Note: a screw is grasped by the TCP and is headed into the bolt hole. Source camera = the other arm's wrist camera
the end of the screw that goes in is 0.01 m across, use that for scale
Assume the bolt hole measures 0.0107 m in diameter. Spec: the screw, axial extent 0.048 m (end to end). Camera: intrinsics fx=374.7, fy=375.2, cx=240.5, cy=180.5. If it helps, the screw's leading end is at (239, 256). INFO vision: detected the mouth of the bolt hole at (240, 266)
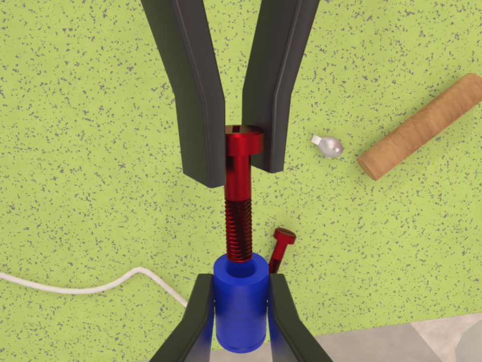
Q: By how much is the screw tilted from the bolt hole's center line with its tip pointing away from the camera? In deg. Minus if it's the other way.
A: -7

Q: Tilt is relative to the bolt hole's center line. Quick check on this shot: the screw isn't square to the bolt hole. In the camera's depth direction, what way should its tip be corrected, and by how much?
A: Away from the camera, 7°

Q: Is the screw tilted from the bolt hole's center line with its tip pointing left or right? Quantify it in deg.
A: 1 deg right

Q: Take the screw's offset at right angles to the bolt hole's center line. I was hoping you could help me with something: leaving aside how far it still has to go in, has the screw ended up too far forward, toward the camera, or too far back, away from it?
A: back

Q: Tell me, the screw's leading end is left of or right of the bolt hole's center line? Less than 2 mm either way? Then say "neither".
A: neither
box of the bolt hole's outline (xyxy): [226, 258, 255, 276]
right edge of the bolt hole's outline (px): (255, 266)
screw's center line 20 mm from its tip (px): (238, 207)
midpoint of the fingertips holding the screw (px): (234, 171)
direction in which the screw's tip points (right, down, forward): [0.02, 0.95, 0.31]
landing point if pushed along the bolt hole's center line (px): (239, 260)
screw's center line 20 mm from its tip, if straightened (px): (239, 210)
